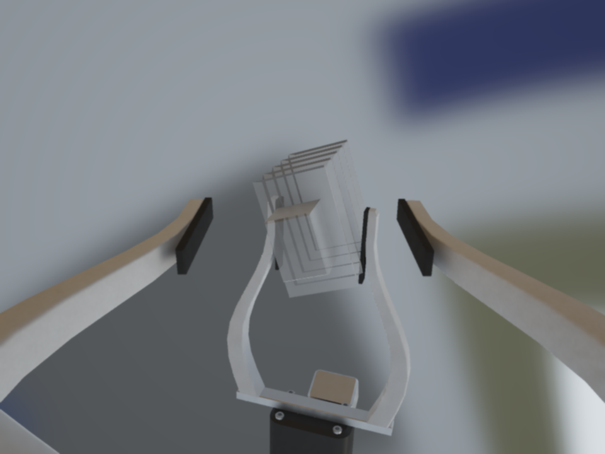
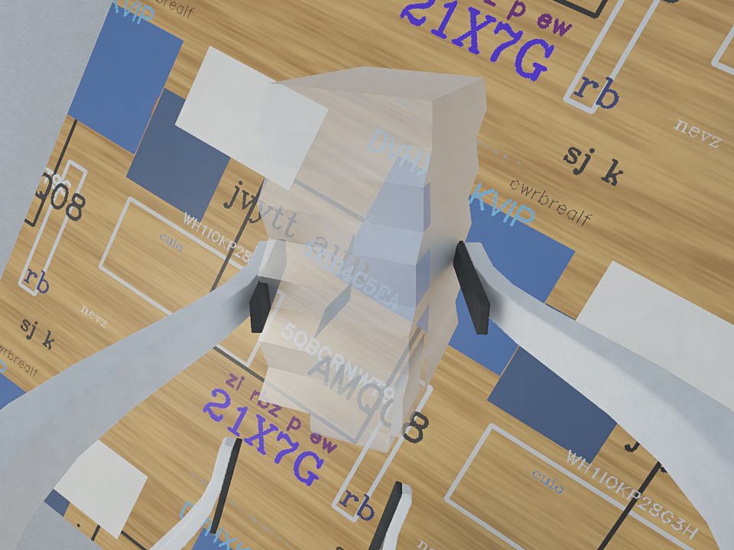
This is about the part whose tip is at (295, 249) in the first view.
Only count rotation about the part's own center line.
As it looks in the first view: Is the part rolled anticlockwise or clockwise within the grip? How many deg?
19° anticlockwise
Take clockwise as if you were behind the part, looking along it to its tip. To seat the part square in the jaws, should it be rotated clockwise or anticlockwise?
anticlockwise
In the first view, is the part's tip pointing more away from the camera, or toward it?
toward
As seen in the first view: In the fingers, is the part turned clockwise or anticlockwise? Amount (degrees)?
19° anticlockwise
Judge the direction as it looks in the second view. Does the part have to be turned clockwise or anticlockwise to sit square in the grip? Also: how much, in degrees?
19° anticlockwise
